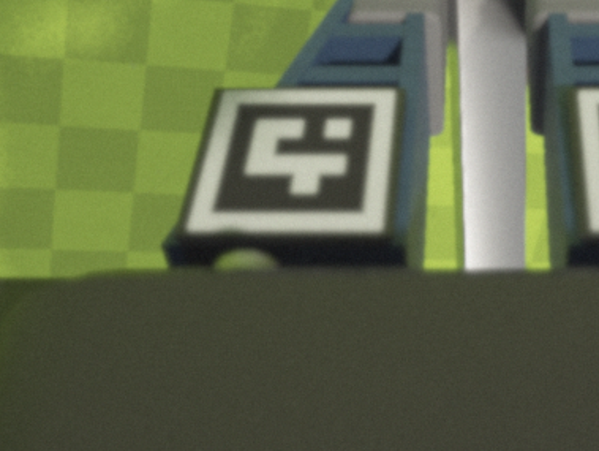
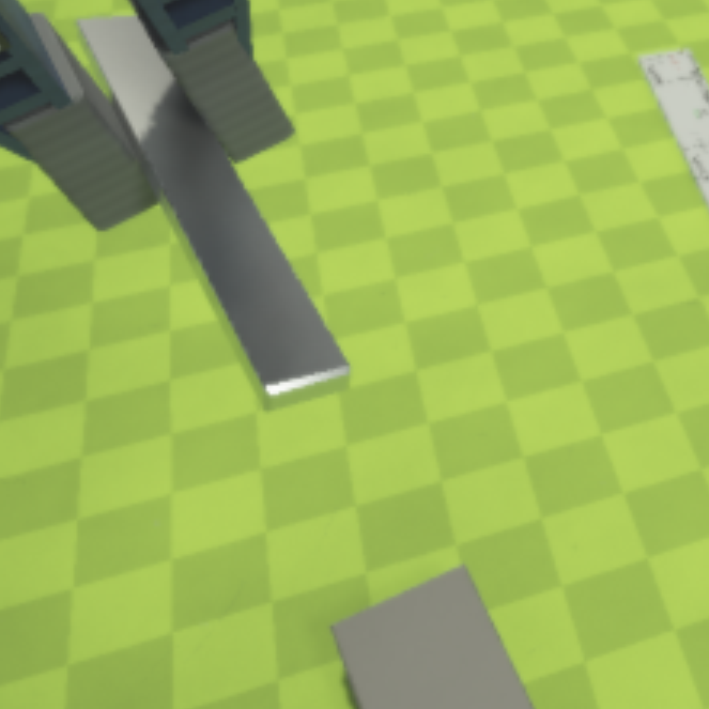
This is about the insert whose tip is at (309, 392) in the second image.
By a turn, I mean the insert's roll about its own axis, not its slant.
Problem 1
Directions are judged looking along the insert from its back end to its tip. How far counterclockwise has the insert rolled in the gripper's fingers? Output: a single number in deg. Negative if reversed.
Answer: 25
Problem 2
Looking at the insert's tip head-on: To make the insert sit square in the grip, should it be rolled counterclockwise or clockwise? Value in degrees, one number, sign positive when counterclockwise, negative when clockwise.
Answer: 25
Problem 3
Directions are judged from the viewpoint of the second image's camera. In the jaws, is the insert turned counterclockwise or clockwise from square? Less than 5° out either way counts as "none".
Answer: Clockwise
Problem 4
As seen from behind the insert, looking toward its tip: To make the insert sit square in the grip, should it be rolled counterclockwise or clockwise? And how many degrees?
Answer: 25° clockwise
